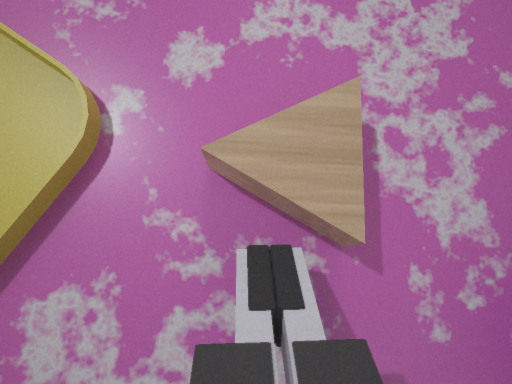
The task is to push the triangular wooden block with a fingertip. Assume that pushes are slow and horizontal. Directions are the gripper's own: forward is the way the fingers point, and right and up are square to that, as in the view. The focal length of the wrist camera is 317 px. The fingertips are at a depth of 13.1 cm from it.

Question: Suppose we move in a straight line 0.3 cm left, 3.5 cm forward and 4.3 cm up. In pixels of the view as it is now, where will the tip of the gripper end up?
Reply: [258, 135]

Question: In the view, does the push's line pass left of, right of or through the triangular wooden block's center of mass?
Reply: Left of it

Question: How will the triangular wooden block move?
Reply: It slides, and turns clockwise by about 30° (seen from above).

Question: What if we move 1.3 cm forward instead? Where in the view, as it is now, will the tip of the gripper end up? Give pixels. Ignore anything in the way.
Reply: [266, 244]

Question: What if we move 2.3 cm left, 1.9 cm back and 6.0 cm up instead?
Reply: [193, 138]
